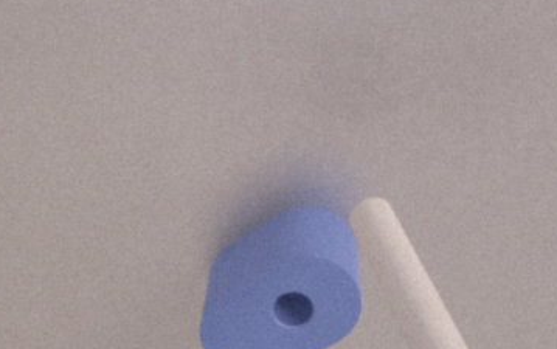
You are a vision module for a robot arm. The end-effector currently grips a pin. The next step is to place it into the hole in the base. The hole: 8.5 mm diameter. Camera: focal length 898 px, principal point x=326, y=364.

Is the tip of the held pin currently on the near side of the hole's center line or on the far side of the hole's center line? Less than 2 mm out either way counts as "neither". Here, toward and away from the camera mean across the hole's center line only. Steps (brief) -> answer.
Tip at x=370, y=216, hole at x=293, y=310
Gap along the axis ≈ 10.6 mm
Pushed straight in, it lands at x=367, y=192
Its miss has a component of 115.6 px to the near side
Scale that way ≈ 4.3 px/mm
Offset = 115.6 / 4.3 = 26.9 mm
Answer: near side

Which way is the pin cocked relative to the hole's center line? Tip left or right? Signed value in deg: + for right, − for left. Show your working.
Tip at x=370, y=216
30 mm back along its center line: x=421, y=315
If it were straight, that would be at x=380, y=300
The difference has a component of 41.3 px right
At about 6.18 px/mm, that's 41.3 / 6.18 = 6.7 mm
Its back end leans asin(6.7 / 30) = 13° that way, so its tip points left
Answer: -13

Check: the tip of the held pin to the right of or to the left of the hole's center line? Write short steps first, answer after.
Tip at x=370, y=216, hole at x=293, y=310
Gap along the axis ≈ 10.6 mm
Pushed straight in, it lands at x=367, y=192
Its miss has a component of 78.5 px right
Scale that way ≈ 4.86 px/mm
Offset = 78.5 / 4.86 = 16.2 mm
Answer: right

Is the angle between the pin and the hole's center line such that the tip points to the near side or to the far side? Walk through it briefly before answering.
Tip at x=370, y=216
30 mm back along its center line: x=421, y=315
If it were straight, that would be at x=380, y=300
The difference has a component of 20.2 px to the far side
At about 5.24 px/mm, that's 20.2 / 5.24 = 3.9 mm
Its back end leans asin(3.9 / 30) = 7° that way, so its tip points to the near side
Answer: near side

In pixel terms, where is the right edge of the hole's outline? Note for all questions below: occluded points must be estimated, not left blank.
x=312, y=310

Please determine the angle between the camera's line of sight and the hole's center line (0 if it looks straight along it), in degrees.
32

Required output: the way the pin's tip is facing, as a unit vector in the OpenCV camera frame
[-0.24, -0.66, 0.71]
